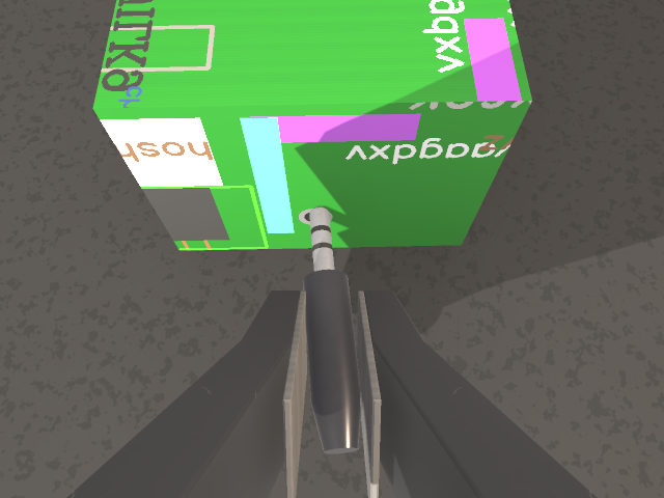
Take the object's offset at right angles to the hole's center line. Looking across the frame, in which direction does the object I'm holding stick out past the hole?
To the right.
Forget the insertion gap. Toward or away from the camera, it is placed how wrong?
Too much toward the camera
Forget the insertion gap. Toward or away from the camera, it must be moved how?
Away from the camera
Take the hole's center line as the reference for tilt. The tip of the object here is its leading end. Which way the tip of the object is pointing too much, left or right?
It points too much to the left.
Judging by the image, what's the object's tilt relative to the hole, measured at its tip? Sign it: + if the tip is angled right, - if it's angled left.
-4°
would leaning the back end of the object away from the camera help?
yes
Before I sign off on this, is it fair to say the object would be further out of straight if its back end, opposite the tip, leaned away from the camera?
No
